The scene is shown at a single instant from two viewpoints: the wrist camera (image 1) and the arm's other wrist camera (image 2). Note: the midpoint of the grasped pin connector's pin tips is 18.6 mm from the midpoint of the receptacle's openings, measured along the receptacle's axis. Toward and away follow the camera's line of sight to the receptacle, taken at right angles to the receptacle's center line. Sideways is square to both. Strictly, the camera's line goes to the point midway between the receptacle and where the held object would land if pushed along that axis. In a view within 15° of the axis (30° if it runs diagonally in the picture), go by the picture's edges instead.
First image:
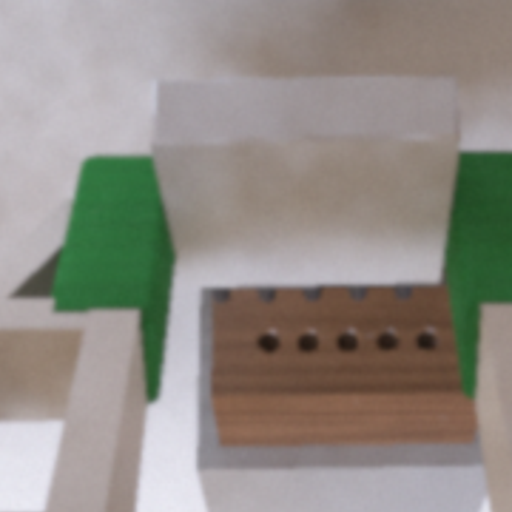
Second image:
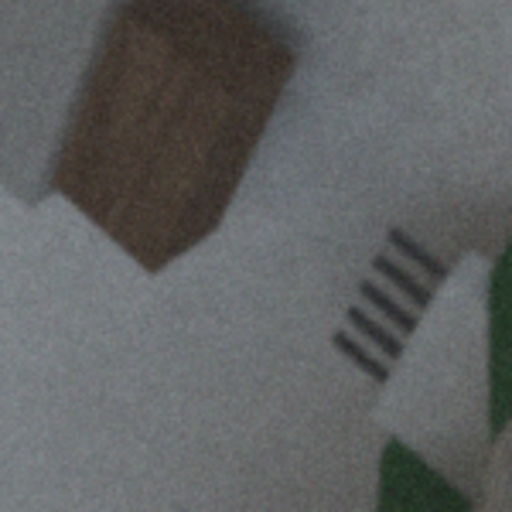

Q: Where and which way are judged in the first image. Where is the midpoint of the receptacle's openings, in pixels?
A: (348, 340)
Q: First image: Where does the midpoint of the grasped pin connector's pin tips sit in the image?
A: (312, 293)
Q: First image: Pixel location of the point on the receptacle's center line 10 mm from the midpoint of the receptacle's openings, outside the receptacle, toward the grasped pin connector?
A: (350, 297)
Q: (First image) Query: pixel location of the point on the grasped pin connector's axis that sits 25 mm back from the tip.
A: (306, 139)
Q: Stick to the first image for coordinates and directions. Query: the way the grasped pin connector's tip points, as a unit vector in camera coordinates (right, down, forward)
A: [0.00, 0.42, 0.91]
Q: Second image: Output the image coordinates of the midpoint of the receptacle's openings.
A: (224, 168)
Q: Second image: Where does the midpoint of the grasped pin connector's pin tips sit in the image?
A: (362, 284)
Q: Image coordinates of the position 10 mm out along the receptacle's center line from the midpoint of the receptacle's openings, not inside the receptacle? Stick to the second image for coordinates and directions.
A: (300, 232)
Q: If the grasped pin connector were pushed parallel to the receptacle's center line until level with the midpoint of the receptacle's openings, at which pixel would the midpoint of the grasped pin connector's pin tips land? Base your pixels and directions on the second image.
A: (214, 159)
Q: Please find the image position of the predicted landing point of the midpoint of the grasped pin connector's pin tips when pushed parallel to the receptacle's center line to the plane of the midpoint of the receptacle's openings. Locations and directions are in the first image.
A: (313, 375)
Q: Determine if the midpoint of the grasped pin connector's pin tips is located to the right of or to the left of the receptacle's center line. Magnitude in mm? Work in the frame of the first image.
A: Left, 3 mm
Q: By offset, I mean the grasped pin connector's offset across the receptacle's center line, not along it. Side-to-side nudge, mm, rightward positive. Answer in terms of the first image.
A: 3 mm
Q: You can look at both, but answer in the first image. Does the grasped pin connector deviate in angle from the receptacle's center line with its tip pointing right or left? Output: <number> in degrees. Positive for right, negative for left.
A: 1
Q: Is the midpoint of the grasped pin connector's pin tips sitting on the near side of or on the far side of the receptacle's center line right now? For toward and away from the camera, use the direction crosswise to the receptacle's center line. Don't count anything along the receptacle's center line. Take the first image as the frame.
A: Near side
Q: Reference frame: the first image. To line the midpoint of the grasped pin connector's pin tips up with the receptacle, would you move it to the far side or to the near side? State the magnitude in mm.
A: Far side, 3 mm
